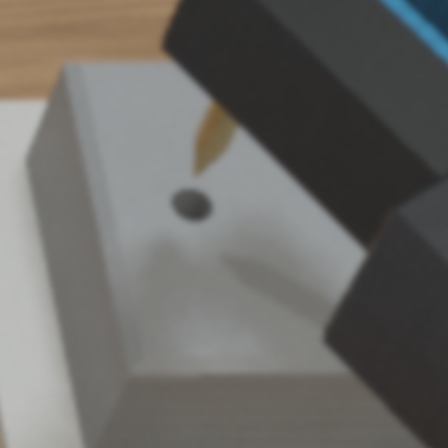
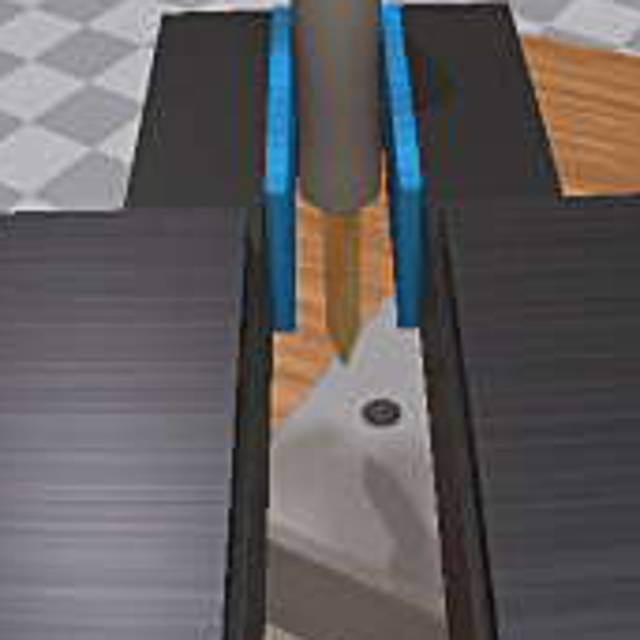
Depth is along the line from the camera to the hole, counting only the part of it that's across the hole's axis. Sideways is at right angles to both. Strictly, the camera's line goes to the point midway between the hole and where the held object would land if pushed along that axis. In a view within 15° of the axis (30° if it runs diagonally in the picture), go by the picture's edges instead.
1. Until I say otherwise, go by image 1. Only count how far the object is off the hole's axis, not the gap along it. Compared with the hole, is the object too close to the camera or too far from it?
Too close
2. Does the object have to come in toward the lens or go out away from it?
out
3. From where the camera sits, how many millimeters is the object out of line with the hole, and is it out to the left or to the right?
1 mm, to the left
